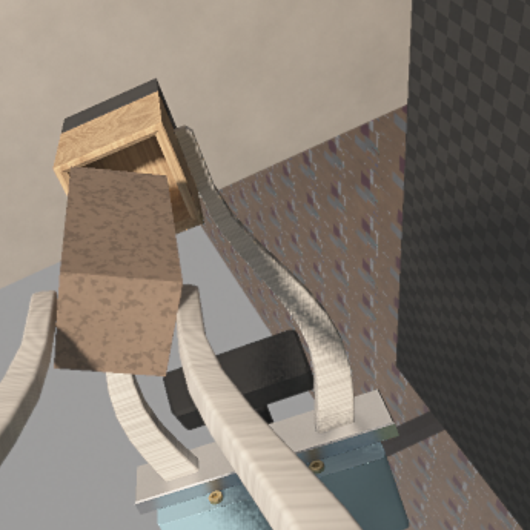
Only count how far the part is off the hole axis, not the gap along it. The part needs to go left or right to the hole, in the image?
Right
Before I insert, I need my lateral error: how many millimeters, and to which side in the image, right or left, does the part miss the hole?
4 mm, left
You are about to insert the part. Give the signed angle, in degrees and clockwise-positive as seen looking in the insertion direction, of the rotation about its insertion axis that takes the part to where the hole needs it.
-30.2°
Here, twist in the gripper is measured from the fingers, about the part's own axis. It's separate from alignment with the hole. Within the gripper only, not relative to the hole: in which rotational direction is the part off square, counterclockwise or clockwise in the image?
Clockwise
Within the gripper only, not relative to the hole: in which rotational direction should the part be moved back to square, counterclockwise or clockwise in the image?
Counterclockwise
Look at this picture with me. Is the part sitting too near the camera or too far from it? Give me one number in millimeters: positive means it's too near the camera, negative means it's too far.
+2 mm
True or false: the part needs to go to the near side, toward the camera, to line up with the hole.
False
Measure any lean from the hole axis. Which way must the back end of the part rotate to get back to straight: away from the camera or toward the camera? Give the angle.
Toward the camera, 2.3°
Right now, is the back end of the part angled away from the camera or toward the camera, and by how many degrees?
Away from the camera, 2.3 degrees
